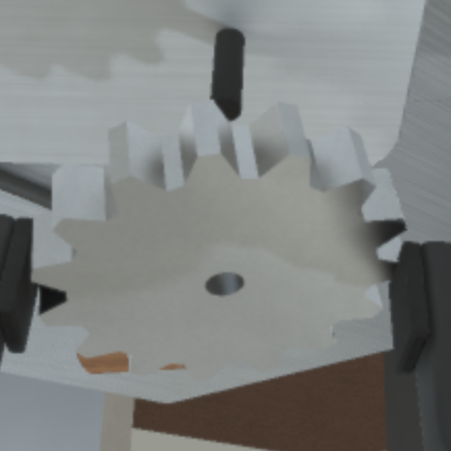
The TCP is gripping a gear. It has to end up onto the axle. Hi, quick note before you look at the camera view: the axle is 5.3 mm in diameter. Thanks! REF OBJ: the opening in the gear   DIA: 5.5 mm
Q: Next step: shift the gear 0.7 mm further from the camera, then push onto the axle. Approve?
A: No. Swing the gear's back end 9 degrees to the left, pivoting on its leading end. Then make that move, and guide it straight on.
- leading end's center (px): (217,233)
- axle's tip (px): (225,110)
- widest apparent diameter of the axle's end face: 32 px
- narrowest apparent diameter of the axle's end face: 23 px
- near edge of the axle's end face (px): (226,98)
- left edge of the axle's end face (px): (209,109)
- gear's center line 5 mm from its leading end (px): (221,261)
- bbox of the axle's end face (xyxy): [209, 98, 241, 122]
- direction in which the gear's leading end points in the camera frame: [-0.13, -0.77, 0.62]
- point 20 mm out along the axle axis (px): (219,203)
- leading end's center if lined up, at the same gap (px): (217,236)
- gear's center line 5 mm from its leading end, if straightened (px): (215,261)
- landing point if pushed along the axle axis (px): (225,107)
